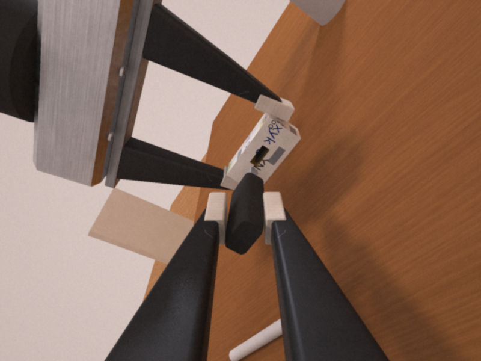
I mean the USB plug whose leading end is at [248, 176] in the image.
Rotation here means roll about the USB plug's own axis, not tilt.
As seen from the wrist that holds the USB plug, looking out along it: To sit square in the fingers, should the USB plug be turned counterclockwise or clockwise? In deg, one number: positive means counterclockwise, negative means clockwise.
32
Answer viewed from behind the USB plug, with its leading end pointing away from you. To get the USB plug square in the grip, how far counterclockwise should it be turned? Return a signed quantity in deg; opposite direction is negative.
32
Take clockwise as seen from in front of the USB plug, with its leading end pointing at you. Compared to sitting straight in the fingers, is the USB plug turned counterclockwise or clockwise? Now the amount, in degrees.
32° counterclockwise
